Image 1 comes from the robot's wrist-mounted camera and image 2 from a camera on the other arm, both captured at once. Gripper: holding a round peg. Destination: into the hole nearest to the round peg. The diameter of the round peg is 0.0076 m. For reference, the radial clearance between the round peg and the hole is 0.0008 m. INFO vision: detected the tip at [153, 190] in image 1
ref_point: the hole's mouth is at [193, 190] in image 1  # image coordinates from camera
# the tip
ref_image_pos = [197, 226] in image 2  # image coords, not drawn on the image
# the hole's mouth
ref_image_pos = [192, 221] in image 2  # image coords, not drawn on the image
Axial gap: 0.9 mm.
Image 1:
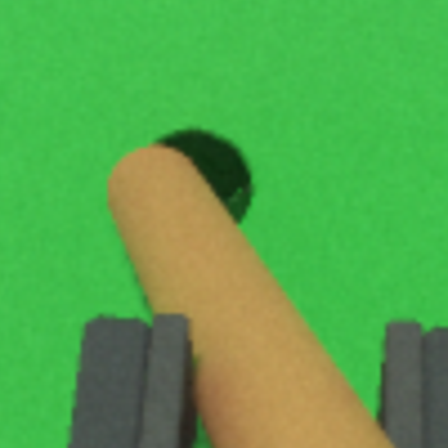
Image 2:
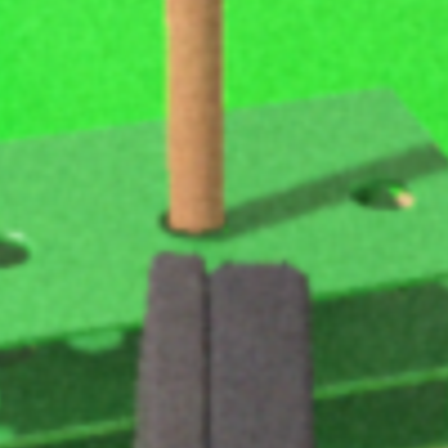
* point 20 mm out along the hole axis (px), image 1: [167, 253]
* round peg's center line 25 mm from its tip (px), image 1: [205, 282]
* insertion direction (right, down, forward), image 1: [0.05, -0.39, 0.92]
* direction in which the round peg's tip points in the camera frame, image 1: [-0.20, -0.41, 0.89]
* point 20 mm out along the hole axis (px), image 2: [196, 91]
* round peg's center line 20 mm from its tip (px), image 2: [195, 83]
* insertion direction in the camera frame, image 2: [0.04, 0.80, 0.59]
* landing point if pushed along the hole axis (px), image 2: [197, 232]
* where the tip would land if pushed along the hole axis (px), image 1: [154, 188]

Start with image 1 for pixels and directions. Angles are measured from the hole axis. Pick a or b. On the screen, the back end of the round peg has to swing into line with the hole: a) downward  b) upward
b

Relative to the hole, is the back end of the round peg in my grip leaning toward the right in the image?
Yes

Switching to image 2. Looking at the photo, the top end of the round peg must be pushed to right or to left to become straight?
right

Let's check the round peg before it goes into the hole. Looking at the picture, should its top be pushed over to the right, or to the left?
Right
